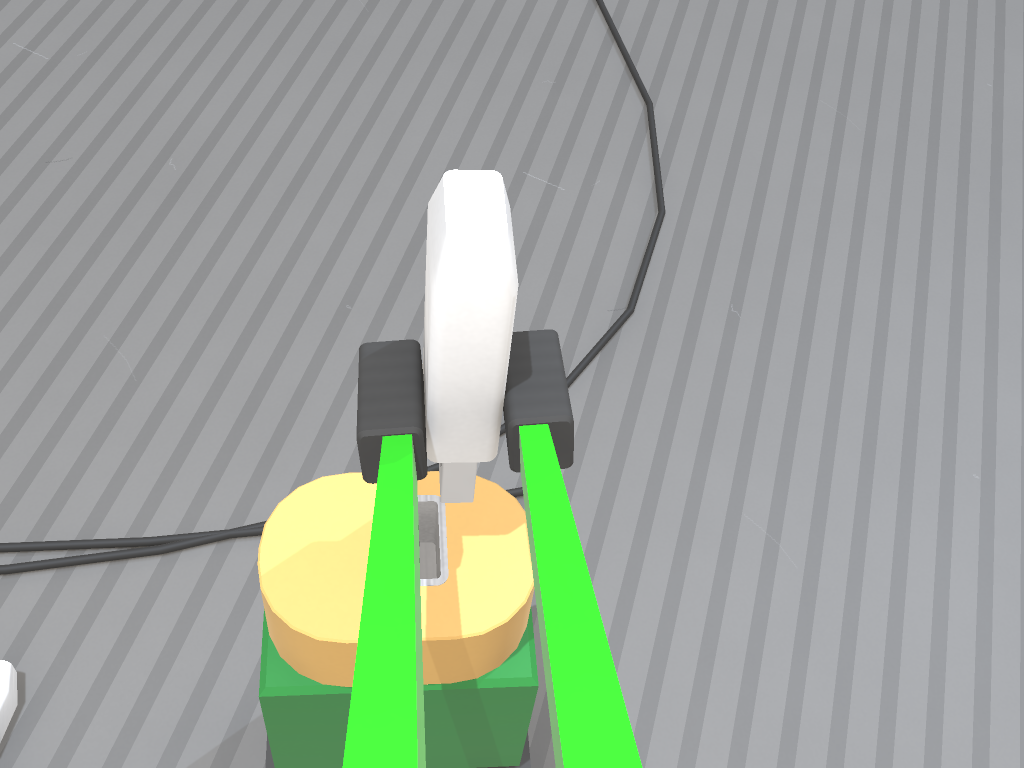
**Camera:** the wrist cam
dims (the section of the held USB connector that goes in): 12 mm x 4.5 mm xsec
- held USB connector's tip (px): [455, 466]
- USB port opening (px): [420, 539]
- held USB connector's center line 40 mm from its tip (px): [470, 268]
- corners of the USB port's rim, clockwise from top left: [401, 501], [437, 501], [441, 578], [403, 579]
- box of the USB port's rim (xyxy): [401, 501, 441, 579]
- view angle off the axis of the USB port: 30 deg
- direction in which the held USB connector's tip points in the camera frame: [-0.08, 0.61, 0.79]
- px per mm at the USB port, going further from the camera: 6.1
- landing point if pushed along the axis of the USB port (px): [451, 509]
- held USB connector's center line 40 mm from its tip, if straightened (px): [470, 268]

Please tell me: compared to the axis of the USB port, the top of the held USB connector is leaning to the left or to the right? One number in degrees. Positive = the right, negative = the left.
0

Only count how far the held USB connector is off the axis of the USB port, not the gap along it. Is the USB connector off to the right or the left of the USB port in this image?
The right

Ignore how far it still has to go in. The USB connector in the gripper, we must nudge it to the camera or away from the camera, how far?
To the camera, 5 mm.

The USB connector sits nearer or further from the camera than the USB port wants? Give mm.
Further, 5 mm.

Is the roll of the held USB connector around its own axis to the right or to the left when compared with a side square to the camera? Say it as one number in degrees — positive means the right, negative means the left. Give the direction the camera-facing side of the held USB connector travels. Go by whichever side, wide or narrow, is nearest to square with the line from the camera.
6
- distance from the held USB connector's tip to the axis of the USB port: 7 mm
